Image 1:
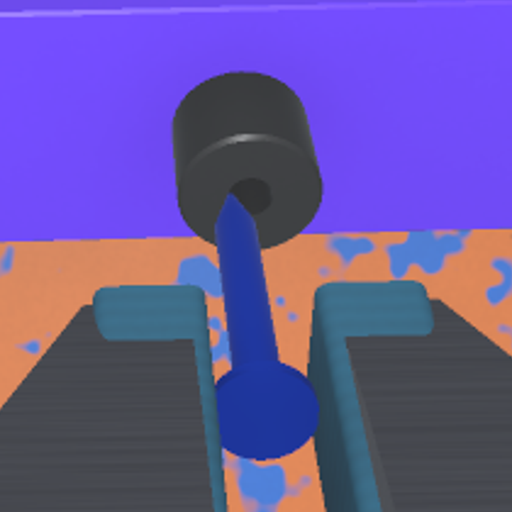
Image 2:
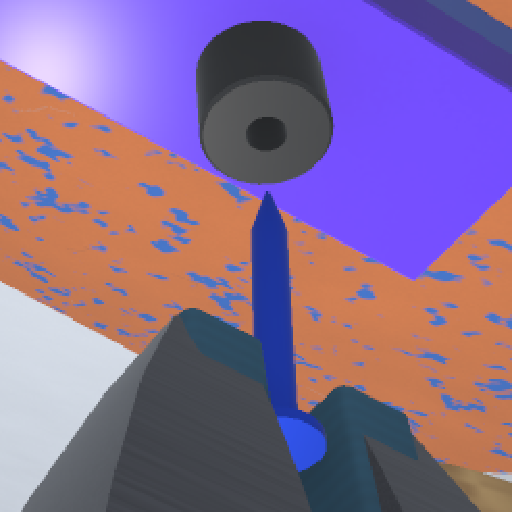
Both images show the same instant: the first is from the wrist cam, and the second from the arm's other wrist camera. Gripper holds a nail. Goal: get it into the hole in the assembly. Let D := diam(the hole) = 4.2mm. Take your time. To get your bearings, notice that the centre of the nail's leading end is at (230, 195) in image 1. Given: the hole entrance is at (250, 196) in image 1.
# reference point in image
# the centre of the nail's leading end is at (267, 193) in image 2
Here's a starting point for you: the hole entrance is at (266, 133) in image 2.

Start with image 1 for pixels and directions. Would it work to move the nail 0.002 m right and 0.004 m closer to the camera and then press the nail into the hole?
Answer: No. That move goes the wrong way. Tilt the nail's back end 6° farther from the camera, pivoting on its tip. Move the nail 0.002 m right and 0.004 m farther from the camera. Then push it straight in.
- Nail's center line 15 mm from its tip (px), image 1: (245, 296)
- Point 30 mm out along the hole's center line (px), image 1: (290, 448)
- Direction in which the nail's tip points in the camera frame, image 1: [-0.01, -0.38, 0.93]
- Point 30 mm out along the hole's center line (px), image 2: (298, 355)
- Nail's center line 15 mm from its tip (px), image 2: (272, 311)
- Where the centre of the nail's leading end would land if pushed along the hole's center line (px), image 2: (264, 167)
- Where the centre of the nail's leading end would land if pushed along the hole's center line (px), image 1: (226, 166)
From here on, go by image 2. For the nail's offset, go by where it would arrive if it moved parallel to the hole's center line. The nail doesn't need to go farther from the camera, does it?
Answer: No, it doesn't.
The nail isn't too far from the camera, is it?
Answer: Yes, it is.
